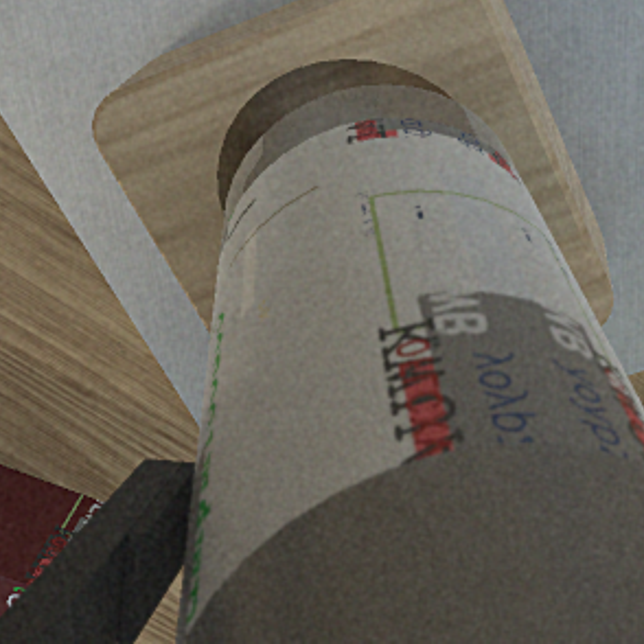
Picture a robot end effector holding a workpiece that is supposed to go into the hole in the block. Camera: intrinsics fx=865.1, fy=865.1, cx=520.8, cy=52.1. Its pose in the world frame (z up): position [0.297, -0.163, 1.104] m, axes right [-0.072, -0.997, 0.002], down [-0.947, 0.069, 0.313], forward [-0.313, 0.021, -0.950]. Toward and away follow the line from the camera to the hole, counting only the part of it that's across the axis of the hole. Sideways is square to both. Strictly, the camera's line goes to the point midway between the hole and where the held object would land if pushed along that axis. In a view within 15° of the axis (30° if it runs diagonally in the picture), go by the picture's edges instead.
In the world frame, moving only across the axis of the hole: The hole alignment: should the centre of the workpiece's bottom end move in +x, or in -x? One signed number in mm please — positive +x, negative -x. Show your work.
Move right ≈ -5.6 mm, along [-0.41, -0.91, 0.00]
Move away from the camera ≈ 2.3 mm, along [-0.91, 0.41, 0.00]
x: -5.6 × -0.41 + 2.3 × -0.91 = 0.2 mm
Answer: 0.2
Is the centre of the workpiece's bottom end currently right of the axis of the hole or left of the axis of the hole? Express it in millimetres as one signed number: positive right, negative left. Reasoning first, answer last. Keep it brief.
Leading end at (376, 214), hole at (357, 191)
Gap along the axis ≈ 11.2 mm
Pushed straight in, it lands at (384, 190)
Its miss has a component of 25.0 px right
Scale that way ≈ 4.46 px/mm
Offset = 25.0 / 4.46 = 5.6 mm
Answer: 5.6
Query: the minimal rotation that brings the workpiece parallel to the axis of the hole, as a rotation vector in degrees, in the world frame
[-14, 3, 0]
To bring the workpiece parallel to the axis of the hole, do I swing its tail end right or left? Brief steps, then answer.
Leading end at (376, 214)
50 mm back along its center line: (407, 373)
If it were straight, that would be at (327, 369)
The difference has a component of 77.8 px right
At about 6.25 px/mm, that's 77.8 / 6.25 = 12.4 mm
Its tail end leans asin(12.4 / 50) = 14° that way, so its leading end points left
Answer: Left
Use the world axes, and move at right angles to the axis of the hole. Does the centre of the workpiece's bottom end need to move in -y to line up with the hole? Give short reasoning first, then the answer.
Move right ≈ -5.6 mm, along [-0.41, -0.91, 0.00]
Move away from the camera ≈ 2.3 mm, along [-0.91, 0.41, 0.00]
y: -5.6 × -0.91 + 2.3 × 0.41 = 6.0 mm
Answer: No
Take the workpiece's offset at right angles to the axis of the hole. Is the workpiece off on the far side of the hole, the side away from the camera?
No
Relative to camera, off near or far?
Near
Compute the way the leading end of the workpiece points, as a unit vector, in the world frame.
[0.06, 0.25, -0.97]
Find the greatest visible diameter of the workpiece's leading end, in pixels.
275 px
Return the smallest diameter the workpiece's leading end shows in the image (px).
233 px
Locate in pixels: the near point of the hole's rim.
(400, 67)
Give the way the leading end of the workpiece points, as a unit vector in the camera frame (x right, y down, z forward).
[-0.25, -0.34, 0.91]
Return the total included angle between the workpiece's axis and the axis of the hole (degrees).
15°
